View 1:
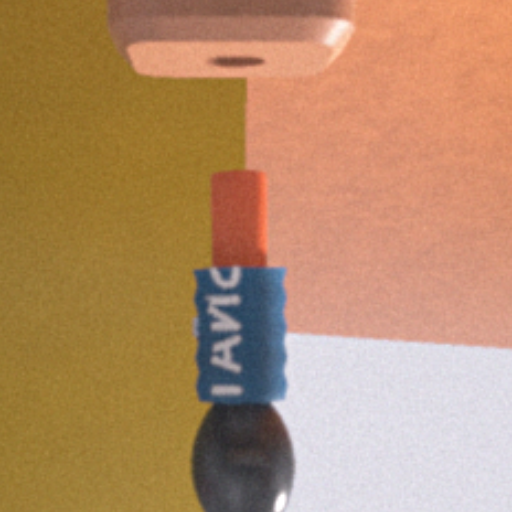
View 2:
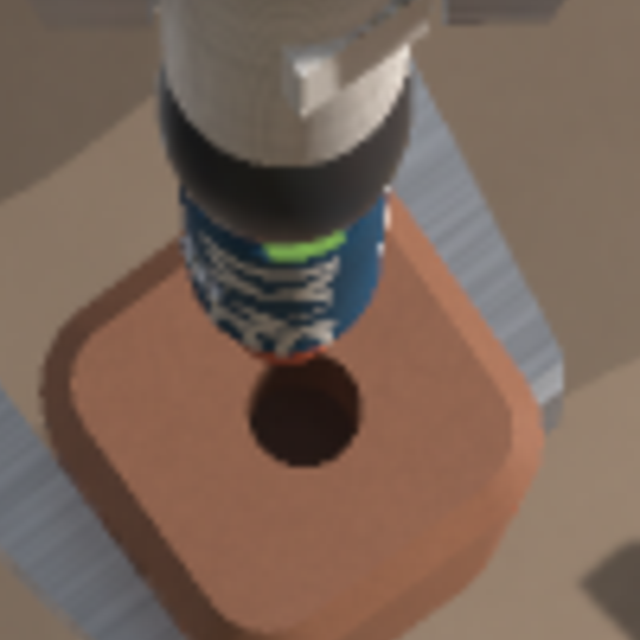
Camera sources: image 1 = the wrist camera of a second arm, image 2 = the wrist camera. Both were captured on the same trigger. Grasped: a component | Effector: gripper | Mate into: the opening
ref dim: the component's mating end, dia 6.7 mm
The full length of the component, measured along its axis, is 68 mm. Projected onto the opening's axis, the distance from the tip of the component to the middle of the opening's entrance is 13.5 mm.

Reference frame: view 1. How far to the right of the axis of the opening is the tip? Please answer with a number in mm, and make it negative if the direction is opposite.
0.6

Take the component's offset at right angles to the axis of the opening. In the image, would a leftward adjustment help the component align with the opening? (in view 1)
Yes

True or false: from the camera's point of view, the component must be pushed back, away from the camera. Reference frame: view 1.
True

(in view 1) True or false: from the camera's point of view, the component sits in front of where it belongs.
True

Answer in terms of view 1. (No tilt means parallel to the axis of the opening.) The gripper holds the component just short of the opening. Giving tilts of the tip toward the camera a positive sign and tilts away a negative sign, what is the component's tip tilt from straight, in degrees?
-3.5°

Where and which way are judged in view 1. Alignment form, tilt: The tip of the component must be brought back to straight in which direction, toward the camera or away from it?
The tip must be brought back 3.5° toward the camera.

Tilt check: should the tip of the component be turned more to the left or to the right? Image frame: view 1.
right

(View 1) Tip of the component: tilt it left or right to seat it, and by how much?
Right by 1.6°
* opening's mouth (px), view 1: (234, 61)
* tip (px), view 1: (238, 173)
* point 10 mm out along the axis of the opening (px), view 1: (233, 146)
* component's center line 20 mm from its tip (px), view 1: (240, 340)
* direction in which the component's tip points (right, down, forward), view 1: [-0.02, -0.99, -0.11]
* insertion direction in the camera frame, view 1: [0.01, -0.99, -0.17]
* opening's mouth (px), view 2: (304, 409)
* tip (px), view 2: (283, 312)
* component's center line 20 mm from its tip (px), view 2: (284, 205)
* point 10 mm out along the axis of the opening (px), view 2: (308, 377)
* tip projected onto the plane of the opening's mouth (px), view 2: (280, 360)
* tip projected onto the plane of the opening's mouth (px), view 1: (239, 56)
